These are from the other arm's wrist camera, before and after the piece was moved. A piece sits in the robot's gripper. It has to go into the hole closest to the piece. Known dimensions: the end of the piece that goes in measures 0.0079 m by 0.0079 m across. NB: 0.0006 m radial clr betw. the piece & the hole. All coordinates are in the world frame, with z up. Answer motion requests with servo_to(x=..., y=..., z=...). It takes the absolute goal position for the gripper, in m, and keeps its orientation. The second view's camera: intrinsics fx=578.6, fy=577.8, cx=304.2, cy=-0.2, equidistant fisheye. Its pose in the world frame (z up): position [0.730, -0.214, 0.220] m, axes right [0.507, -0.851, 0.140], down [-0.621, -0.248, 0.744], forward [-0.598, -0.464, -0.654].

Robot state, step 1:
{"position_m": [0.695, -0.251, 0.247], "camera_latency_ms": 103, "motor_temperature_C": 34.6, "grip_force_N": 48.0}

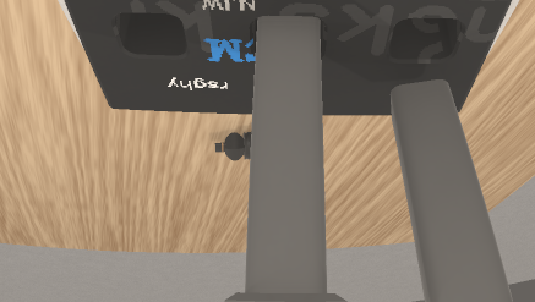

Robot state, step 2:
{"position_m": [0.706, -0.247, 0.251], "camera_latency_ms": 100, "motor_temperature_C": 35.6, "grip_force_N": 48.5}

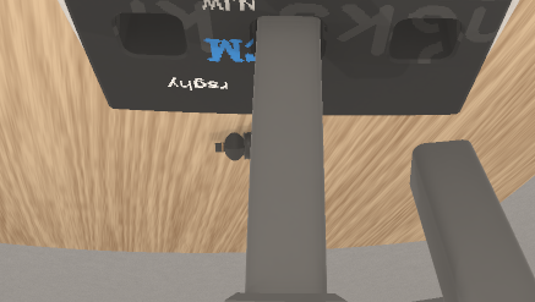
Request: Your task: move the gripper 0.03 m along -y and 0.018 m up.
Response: servo_to(x=0.706, y=-0.277, z=0.269)
